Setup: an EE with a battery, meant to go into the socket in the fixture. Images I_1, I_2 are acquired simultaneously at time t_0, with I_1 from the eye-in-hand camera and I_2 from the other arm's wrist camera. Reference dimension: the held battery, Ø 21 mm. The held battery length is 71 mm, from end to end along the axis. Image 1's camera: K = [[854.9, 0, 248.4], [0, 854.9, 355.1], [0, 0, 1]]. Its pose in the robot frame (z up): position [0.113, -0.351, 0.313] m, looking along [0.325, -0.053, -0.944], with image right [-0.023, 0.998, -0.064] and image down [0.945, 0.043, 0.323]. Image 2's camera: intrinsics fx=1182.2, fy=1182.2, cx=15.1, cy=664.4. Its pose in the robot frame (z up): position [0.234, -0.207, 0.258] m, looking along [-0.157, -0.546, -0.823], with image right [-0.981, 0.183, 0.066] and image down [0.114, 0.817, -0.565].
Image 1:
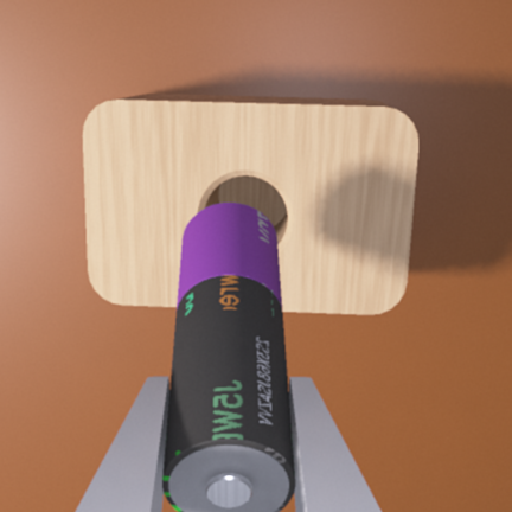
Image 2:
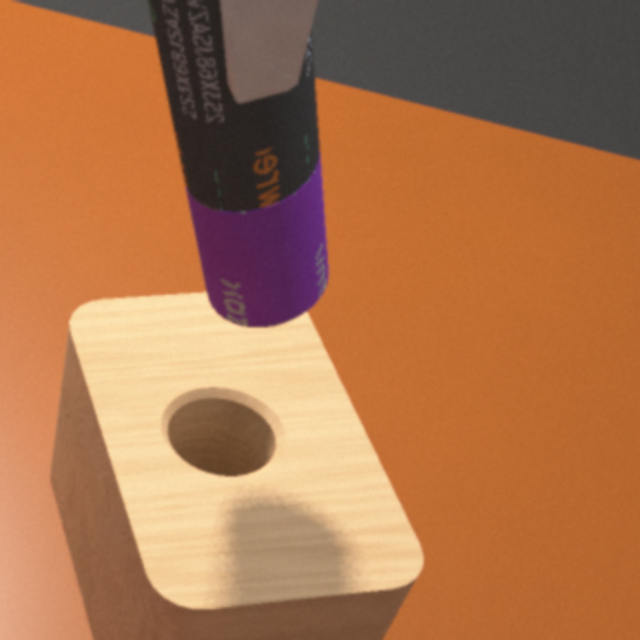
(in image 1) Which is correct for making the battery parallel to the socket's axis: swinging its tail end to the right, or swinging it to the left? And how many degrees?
4° left

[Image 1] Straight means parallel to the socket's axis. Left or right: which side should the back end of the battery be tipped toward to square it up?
Left

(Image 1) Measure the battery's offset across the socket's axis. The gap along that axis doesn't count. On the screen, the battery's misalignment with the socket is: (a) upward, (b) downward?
(a) upward

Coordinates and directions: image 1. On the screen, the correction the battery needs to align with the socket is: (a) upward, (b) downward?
(b) downward

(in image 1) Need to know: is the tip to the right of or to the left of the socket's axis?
Left

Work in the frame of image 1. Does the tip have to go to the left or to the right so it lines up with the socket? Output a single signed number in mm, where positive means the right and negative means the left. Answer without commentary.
1

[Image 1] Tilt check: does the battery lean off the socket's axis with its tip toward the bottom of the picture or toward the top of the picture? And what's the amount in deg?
21° up

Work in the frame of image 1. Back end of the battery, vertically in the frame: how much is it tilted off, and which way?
21°, down
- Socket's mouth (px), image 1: (245, 219)
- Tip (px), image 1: (229, 243)
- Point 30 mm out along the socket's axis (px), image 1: (236, 242)
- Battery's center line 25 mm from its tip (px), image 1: (229, 312)
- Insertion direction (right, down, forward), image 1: [0.06, -0.32, 0.94]
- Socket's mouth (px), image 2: (223, 430)
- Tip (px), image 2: (267, 281)
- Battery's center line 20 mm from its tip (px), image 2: (255, 194)
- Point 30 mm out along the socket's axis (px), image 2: (259, 307)
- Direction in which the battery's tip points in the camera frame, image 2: [0.28, 0.41, 0.87]
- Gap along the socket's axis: 35 mm
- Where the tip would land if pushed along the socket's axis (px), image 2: (224, 426)
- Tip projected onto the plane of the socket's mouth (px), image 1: (241, 216)
